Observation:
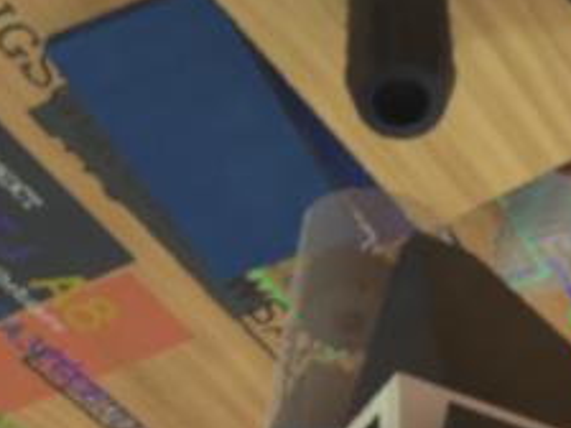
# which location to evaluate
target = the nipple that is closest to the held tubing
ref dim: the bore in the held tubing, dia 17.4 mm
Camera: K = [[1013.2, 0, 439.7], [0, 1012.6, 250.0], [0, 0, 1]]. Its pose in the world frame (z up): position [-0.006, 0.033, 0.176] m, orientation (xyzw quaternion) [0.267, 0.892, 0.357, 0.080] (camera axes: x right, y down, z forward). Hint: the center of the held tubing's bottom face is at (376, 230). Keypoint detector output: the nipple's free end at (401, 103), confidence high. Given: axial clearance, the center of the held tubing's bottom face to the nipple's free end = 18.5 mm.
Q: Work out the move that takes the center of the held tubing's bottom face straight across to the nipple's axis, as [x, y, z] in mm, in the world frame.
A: [-7.6, -4.7, 0.0]

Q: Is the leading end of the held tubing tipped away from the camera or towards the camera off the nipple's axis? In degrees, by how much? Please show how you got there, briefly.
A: If it were straight, the held tubing would be seen about 42° from end-on
It's seen about 57° from end-on
Its tail end leans 57 - 42 = 15° away from the camera, so its leading end points towards the camera
Answer: towards, 15°

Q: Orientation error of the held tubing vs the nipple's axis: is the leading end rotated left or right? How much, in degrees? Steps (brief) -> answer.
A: Leading end at (376, 230)
20 mm back along its center line: (358, 360)
If it were straight, that would be at (377, 338)
The difference has a component of 20.2 px left
At about 8.04 px/mm, that's 20.2 / 8.04 = 2.5 mm
Its tail end leans asin(2.5 / 20) = 7° that way, so its leading end points right
Answer: right, 7°

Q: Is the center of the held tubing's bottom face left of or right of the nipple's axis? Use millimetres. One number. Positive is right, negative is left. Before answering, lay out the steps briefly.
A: Leading end at (376, 230), nipple at (401, 103)
Gap along the axis ≈ 18.5 mm
Pushed straight on, it lands at (376, 148)
Its miss has a component of 25.7 px left
Scale that way ≈ 6.76 px/mm
Offset = 25.7 / 6.76 = 3.8 mm
Answer: -3.8

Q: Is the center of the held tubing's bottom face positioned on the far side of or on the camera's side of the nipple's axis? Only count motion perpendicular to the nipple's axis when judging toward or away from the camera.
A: far side

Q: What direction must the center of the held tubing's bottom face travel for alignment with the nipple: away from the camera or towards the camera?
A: towards

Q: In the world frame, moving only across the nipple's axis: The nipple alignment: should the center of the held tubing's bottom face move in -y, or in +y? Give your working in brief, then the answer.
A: Move right ≈ 3.8 mm, along [-0.84, 0.55, 0.00]
Move away from the camera ≈ -8.1 mm, along [0.55, 0.84, 0.00]
y: 3.8 × 0.55 + -8.1 × 0.84 = -4.7 mm
Answer: -y

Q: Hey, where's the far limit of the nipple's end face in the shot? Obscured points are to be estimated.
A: (401, 140)

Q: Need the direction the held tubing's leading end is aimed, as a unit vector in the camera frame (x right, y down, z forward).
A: [0.08, -0.84, 0.54]

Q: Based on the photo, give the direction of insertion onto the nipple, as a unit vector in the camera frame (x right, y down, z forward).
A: [-0.05, -0.68, 0.73]
